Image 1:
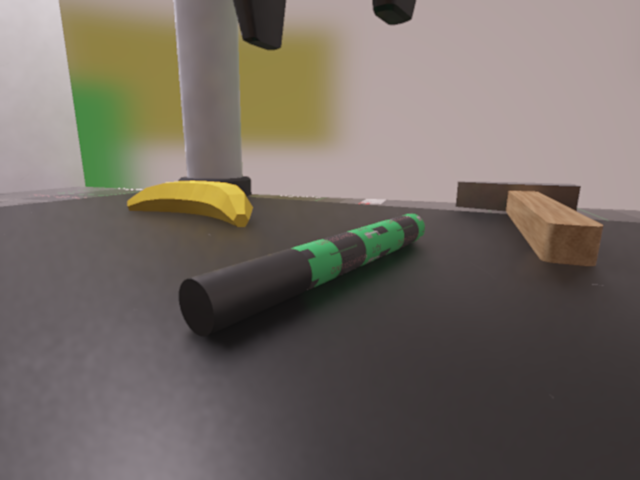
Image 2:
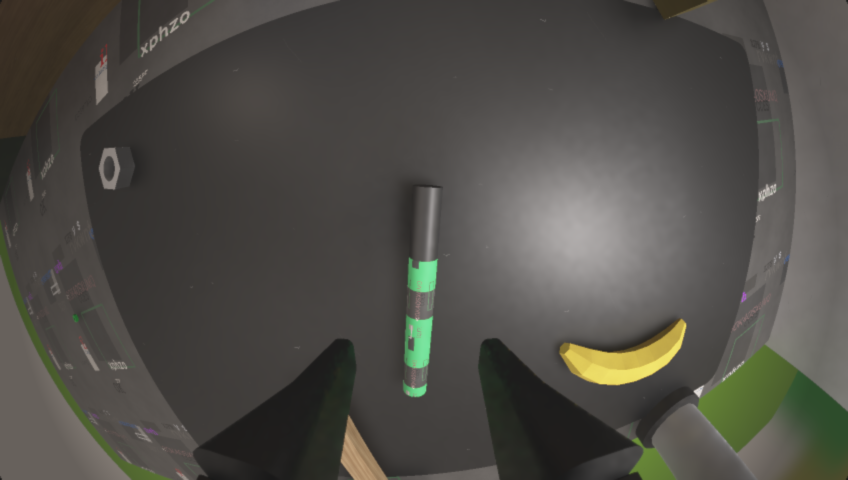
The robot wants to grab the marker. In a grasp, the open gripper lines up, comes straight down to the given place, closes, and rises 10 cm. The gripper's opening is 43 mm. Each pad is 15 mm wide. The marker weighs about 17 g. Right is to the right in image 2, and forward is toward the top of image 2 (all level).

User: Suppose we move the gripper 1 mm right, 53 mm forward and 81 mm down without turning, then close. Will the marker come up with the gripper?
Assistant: Yes.

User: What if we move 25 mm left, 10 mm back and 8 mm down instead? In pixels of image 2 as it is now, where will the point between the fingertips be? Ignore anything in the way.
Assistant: (351, 363)

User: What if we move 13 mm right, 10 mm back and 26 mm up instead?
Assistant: (462, 432)

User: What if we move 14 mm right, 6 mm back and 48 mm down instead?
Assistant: (445, 307)
